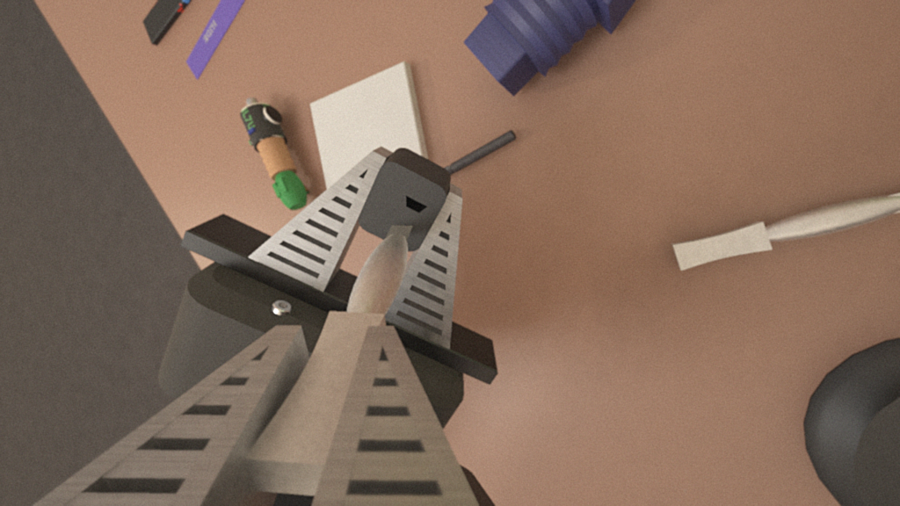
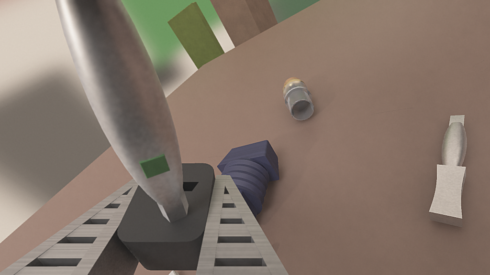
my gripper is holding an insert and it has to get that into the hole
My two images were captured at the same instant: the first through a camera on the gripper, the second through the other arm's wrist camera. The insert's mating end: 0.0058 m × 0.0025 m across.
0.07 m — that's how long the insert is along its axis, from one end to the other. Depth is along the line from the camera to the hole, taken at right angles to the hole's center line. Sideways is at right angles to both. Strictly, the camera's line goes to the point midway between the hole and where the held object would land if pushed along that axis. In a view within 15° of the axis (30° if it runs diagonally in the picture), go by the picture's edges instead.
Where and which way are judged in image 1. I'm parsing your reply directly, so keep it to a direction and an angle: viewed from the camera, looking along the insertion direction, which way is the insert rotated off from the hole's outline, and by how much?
counterclockwise 28°

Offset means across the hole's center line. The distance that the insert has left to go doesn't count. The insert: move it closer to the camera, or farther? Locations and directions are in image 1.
Closer

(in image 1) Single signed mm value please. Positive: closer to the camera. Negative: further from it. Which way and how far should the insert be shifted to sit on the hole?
7.9
